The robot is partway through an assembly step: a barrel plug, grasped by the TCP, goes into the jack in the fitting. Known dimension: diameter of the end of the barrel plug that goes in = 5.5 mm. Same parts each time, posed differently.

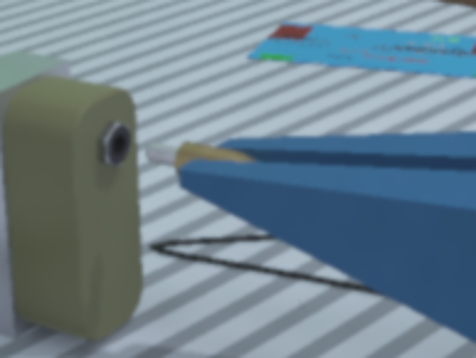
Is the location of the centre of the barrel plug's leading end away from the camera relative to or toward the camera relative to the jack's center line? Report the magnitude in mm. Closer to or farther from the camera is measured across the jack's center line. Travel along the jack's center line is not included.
0.0 mm

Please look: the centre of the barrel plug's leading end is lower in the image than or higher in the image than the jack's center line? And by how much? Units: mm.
0.0 mm

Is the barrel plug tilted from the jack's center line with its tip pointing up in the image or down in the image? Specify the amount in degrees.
0°

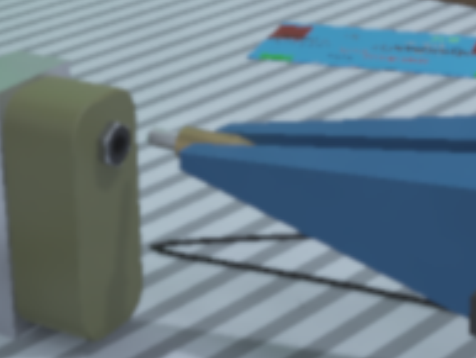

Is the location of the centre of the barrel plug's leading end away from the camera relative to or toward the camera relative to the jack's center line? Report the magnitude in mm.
Away, 10.0 mm

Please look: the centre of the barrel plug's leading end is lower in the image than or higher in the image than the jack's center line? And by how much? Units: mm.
Higher, 4.1 mm

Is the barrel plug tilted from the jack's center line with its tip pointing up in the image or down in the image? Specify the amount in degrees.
0°

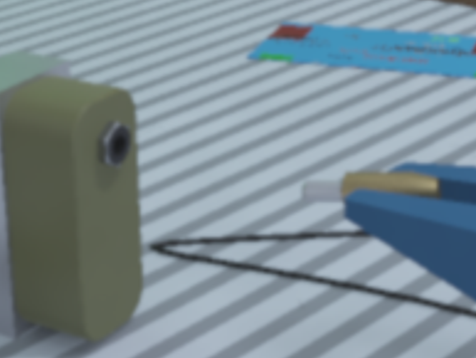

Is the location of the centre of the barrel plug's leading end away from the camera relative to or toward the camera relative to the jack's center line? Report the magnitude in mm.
Away, 0.8 mm

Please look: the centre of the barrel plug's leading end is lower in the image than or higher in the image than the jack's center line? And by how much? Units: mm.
Lower, 1.6 mm

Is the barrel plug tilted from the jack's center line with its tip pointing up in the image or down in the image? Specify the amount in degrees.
Down, 12°

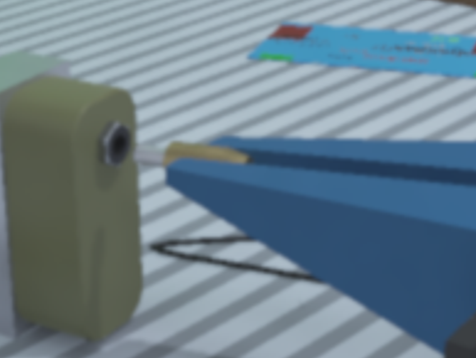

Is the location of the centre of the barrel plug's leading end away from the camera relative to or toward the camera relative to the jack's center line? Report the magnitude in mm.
Toward, 0.5 mm

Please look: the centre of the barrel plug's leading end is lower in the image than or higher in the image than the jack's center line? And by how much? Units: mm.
Lower, 1.3 mm

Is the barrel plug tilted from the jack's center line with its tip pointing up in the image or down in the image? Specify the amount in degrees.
Down, 4°

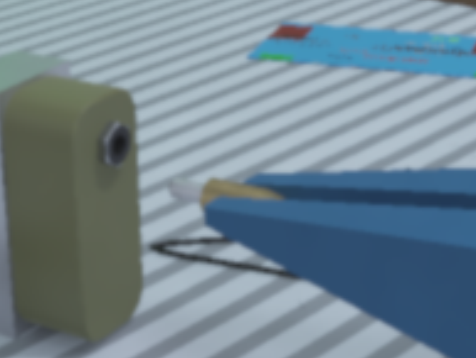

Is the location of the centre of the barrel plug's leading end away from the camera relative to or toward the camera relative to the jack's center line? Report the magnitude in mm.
Toward, 3.0 mm

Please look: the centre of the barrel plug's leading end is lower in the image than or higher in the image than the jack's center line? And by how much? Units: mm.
Lower, 7.8 mm

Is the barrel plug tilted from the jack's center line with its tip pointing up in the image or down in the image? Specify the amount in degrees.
0°

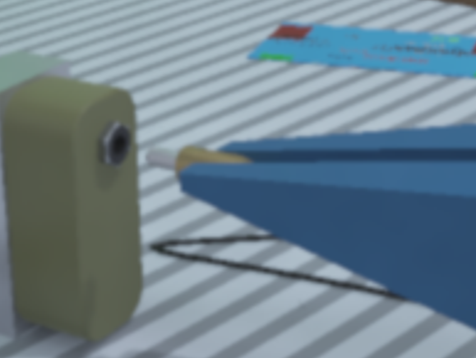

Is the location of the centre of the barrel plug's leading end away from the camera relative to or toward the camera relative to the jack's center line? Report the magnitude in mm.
Toward, 2.5 mm

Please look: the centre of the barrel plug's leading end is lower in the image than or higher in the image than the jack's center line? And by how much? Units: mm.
Lower, 1.0 mm

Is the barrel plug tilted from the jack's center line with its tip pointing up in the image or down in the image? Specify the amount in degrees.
0°
